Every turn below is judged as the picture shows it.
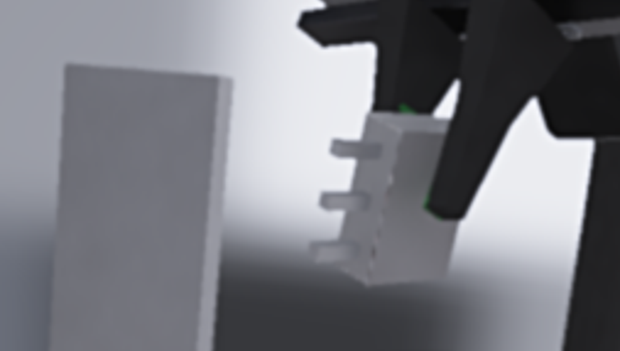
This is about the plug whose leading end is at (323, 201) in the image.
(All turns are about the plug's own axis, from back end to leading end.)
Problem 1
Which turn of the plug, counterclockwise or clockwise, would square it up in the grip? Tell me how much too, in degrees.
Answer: counterclockwise, 19 degrees
